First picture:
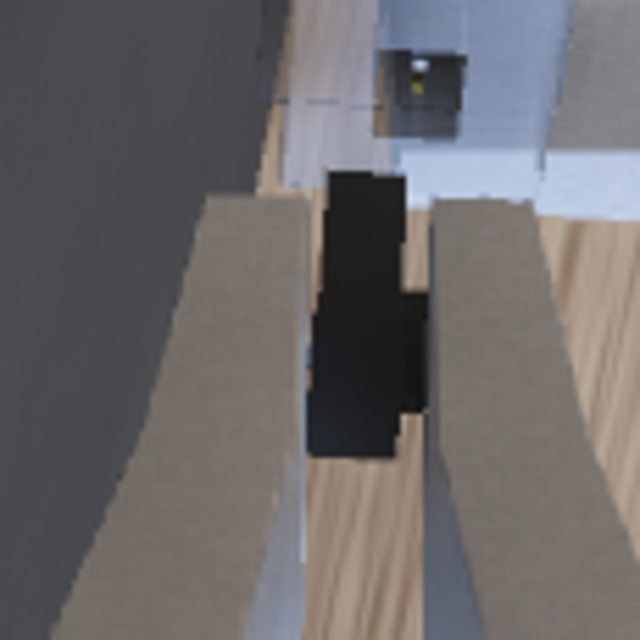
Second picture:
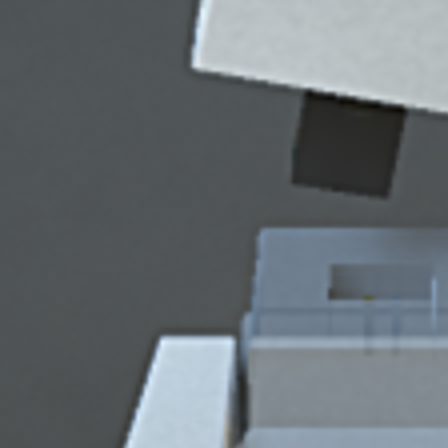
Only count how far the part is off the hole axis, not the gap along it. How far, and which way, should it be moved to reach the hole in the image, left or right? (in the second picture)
3.0 mm right

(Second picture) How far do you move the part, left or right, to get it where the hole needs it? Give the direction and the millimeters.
3.0 mm right

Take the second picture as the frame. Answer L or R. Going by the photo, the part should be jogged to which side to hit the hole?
R

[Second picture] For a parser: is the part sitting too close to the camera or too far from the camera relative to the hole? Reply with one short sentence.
It is too far from the camera.

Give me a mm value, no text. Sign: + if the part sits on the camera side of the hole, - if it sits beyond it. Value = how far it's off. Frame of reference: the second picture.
-2.9

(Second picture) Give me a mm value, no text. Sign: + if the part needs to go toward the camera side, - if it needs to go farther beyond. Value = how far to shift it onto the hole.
2.9

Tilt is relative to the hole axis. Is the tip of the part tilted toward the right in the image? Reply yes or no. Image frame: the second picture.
no

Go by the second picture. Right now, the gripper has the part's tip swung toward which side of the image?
Left

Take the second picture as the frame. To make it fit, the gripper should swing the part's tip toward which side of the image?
Right
